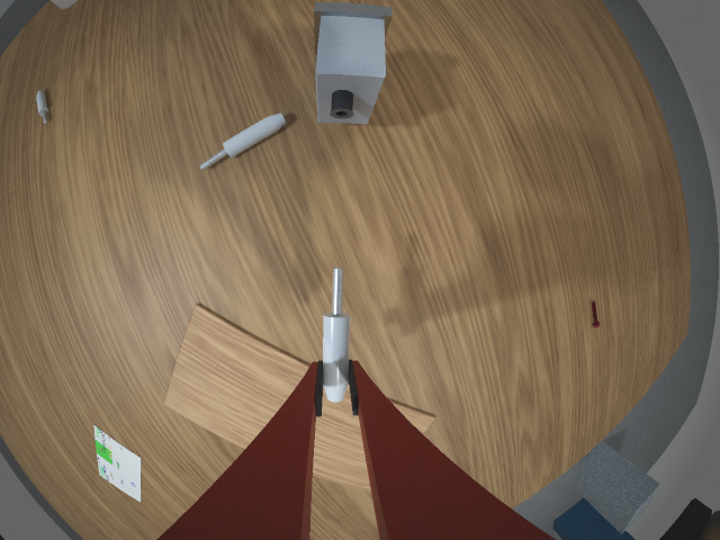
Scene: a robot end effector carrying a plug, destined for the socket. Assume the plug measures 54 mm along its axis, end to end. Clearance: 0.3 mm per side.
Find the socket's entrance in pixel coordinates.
(341, 113)
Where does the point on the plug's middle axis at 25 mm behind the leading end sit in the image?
(336, 332)
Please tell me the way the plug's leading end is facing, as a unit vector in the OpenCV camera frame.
[0.04, -1.00, -0.07]
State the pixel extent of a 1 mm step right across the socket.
2.5
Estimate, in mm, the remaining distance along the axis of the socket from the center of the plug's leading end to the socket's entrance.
60.4 mm
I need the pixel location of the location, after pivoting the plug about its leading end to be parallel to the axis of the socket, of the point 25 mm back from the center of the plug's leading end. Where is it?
(338, 331)
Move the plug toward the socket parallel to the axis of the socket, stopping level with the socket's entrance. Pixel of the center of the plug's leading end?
(341, 112)
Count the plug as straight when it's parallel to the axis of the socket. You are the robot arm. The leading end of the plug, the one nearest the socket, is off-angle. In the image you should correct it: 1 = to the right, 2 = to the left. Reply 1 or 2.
2
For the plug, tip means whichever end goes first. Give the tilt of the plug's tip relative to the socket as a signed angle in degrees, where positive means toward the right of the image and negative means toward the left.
+2°
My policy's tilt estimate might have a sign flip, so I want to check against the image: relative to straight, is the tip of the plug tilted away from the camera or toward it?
The tip is tilted away from the camera.
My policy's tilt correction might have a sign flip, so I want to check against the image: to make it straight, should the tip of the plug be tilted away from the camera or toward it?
The tip should be tilted toward the camera.
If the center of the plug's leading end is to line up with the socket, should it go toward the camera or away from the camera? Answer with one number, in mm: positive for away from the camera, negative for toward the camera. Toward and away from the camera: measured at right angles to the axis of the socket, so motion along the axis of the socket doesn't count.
1.2
